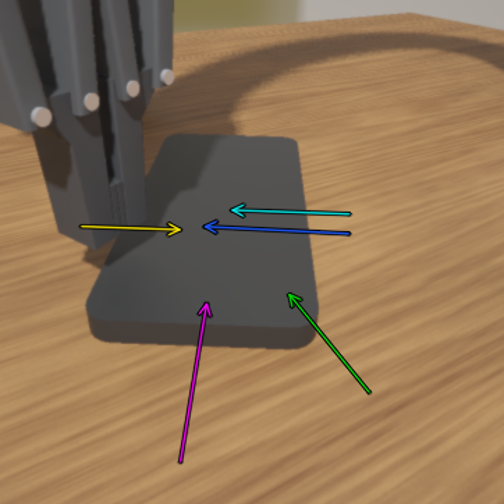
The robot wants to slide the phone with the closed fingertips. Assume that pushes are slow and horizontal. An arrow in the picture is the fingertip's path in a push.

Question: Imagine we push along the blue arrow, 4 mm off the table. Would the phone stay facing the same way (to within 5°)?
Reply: No
